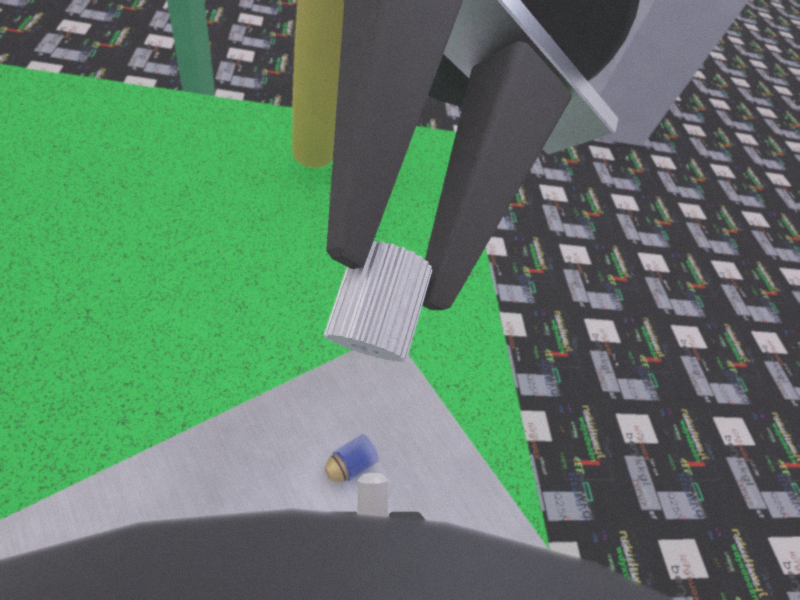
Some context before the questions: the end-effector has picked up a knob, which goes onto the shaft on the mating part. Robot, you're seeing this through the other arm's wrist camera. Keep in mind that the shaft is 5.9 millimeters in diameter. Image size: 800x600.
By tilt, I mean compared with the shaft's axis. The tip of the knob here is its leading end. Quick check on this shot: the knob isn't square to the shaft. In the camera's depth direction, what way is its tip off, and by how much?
Toward the camera, 6°

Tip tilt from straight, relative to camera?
6° toward the camera.

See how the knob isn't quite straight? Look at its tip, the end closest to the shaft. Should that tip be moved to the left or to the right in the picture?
Right

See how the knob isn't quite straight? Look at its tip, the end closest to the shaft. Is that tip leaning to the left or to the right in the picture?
Left

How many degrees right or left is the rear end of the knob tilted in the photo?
17° right.

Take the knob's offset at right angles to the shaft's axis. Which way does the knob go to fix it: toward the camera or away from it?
Toward the camera, 4.5 mm.

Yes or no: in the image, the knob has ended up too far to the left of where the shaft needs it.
Yes

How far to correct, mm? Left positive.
-1.8 mm

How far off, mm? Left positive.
1.8 mm
